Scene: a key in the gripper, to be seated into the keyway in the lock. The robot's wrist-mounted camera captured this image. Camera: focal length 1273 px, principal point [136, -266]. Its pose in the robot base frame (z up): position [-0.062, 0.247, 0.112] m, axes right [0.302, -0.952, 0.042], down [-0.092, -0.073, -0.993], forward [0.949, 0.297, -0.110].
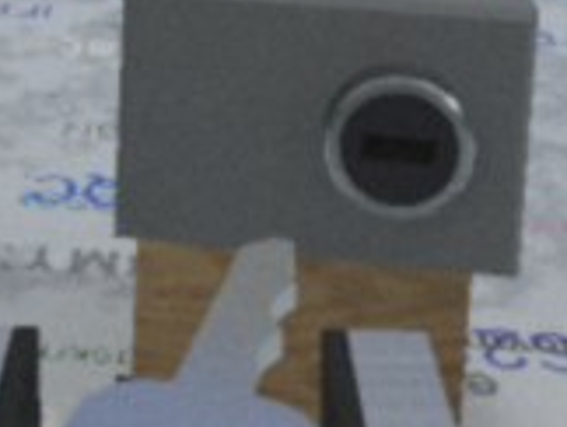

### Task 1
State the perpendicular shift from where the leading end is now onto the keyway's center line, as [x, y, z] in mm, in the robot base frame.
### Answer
[2.4, -13.0, 10.4]

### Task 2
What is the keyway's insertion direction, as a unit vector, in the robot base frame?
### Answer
[0.98, 0.18, 0.00]

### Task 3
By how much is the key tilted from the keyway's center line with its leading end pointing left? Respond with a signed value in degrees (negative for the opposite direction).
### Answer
-10

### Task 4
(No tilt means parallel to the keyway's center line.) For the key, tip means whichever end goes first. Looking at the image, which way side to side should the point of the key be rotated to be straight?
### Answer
Left

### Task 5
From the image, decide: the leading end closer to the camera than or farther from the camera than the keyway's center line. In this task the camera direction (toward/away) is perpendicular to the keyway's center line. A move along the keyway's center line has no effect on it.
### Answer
Farther

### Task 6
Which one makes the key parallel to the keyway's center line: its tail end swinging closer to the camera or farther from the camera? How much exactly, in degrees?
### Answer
Farther, 3°

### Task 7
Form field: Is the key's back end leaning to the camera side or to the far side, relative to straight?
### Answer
The back end leans 3° to the camera side.

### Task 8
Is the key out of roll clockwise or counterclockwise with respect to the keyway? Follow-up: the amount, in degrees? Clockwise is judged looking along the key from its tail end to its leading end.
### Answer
Counterclockwise, 3°

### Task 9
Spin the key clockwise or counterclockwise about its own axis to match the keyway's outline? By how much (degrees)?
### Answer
Clockwise, 3°

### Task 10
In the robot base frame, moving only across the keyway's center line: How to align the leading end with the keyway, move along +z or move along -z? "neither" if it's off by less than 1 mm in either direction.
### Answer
+z

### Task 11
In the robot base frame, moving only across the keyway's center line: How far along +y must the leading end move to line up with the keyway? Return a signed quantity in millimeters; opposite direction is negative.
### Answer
-13.0

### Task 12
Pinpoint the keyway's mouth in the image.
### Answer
[399, 149]

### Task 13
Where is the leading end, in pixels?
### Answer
[282, 250]

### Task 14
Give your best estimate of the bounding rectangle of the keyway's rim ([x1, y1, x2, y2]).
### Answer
[361, 133, 437, 165]

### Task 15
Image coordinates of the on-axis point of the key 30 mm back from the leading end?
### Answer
[220, 393]

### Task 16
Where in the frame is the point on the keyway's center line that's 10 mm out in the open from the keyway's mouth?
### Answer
[406, 188]

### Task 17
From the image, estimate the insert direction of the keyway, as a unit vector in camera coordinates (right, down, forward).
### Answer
[0.12, -0.10, 0.99]

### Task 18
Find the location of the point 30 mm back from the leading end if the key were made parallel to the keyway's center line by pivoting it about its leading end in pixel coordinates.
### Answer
[279, 414]

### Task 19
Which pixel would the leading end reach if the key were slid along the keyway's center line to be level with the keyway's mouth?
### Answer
[283, 221]
